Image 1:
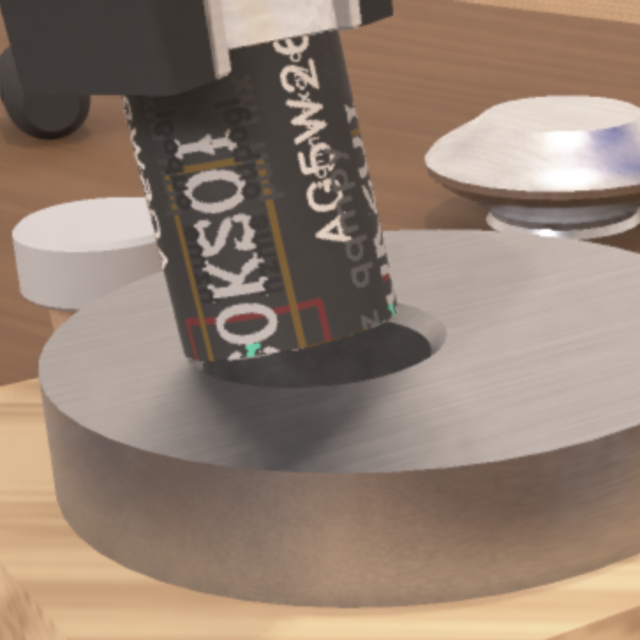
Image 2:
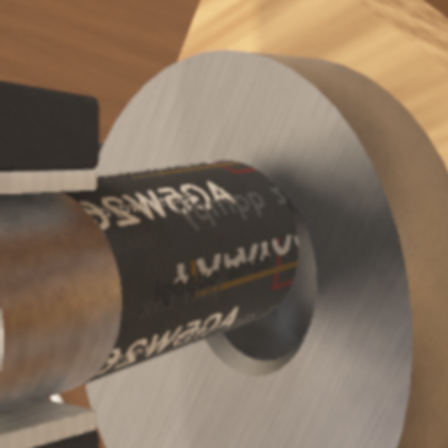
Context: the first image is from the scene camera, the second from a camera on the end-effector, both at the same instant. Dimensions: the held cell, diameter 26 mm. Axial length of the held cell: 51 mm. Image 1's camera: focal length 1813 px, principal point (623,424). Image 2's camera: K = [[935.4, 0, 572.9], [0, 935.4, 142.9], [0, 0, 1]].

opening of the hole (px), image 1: (317,339)
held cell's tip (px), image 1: (293,333)
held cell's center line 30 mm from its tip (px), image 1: (235,84)
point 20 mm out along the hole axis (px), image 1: (304,182)
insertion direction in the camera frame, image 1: [0.01, 0.92, 0.39]
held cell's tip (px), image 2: (231,241)
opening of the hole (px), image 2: (248,275)
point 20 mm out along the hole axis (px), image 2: (131,292)
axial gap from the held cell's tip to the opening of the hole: 2.8 mm
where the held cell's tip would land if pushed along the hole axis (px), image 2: (246,239)
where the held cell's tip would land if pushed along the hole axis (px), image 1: (294,355)
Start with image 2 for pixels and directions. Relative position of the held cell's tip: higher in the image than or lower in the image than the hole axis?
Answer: higher
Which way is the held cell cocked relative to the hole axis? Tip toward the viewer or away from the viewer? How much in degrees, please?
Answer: away, 11°
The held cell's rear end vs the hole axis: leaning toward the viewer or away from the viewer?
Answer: toward
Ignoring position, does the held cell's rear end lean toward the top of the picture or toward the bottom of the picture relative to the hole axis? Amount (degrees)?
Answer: down, 6°
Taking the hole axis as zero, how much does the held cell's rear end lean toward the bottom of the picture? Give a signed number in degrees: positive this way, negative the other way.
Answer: 6
